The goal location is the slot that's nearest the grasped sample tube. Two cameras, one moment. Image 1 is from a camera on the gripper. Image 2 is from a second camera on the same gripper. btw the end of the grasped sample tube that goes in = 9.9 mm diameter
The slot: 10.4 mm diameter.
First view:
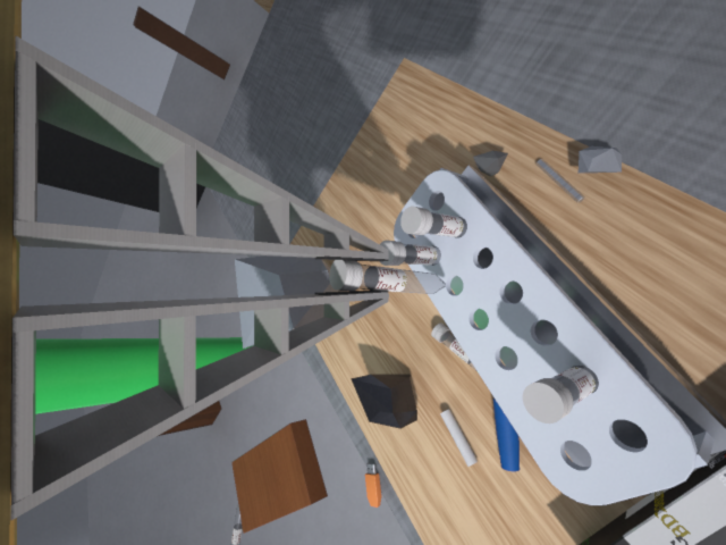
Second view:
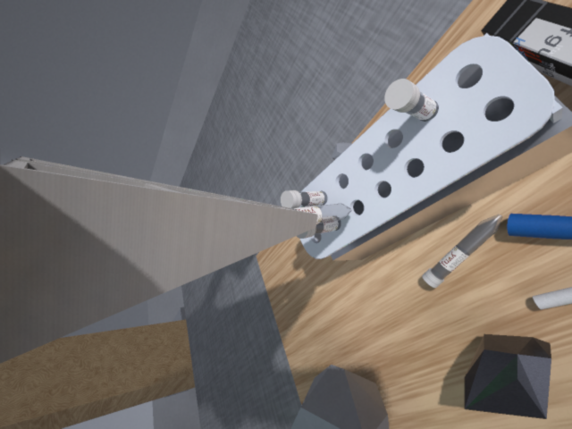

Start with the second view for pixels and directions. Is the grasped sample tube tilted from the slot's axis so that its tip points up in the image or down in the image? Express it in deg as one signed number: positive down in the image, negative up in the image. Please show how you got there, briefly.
Tip at (350, 210)
20 mm back along its center line: (328, 213)
If it were straight, that would be at (330, 212)
The difference has a component of 0.5 px down in the image
At about 1.75 px/mm, that's 0.5 / 1.75 = 0.3 mm
Its back end leans asin(0.3 / 20) = 1° that way, so its tip points up in the image
Answer: -1

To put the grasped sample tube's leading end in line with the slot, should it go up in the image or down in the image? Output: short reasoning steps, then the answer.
Tip at (350, 210), slot at (356, 207)
Gap along the axis ≈ 6.9 mm
Pushed straight in, it lands at (356, 209)
Its miss has a component of 1.6 px down in the image
Scale that way ≈ 1.57 px/mm
Offset = 1.6 / 1.57 = 1.0 mm
Answer: Up
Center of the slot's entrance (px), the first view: (454, 285)
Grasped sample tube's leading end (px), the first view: (444, 284)
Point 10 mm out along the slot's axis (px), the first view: (442, 285)
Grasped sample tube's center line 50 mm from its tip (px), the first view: (362, 276)
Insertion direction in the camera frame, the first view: [0.77, 0.00, 0.63]
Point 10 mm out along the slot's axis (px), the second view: (348, 208)
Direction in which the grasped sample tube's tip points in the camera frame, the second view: [0.78, -0.10, 0.62]
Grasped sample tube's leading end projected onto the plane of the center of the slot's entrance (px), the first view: (452, 284)
